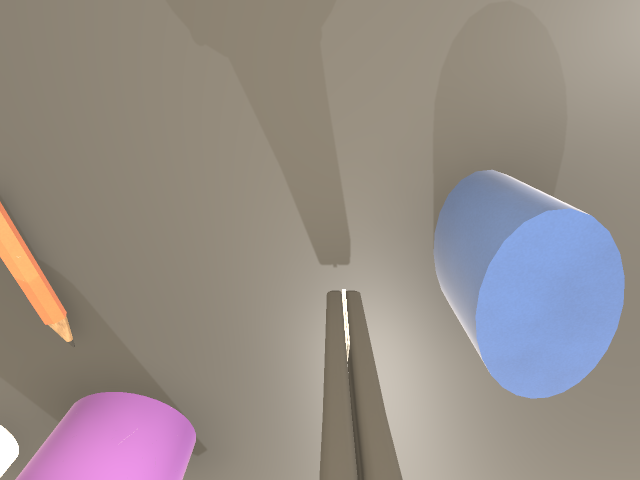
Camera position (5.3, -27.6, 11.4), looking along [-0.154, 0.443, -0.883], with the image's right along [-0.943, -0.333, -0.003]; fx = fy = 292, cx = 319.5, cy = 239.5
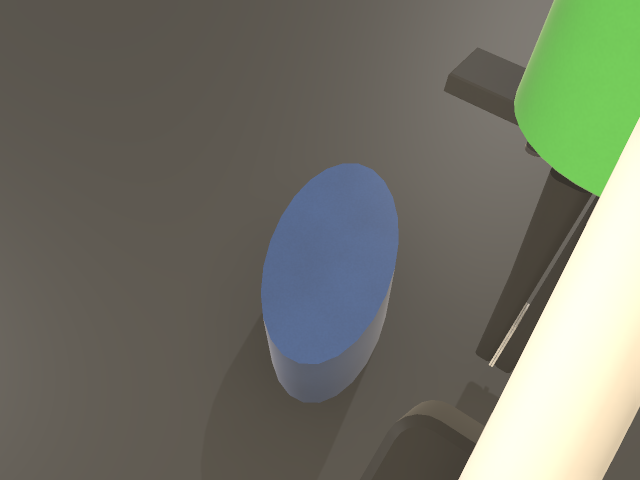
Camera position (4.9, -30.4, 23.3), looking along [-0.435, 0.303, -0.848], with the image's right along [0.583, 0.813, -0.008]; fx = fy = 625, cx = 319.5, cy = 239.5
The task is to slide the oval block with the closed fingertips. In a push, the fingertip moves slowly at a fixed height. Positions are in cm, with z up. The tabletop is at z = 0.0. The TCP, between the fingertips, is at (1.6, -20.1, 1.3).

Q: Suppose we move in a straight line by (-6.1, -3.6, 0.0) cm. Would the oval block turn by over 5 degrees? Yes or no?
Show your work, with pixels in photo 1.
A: The push goes from (342, 298) to (508, 273).
In photo 1, it goes mostly right.
The center of mass is at (512, 285). Projected to the push's height, it's at (501, 274).
The push's line passes through the center of mass.
Pushing right, through the center of mass, slides it with almost no turn.
Answer: No
